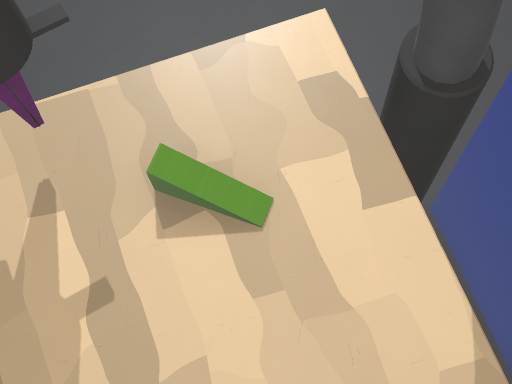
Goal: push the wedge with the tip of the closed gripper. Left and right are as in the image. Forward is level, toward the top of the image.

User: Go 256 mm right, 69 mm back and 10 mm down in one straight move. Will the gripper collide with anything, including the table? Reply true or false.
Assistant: true
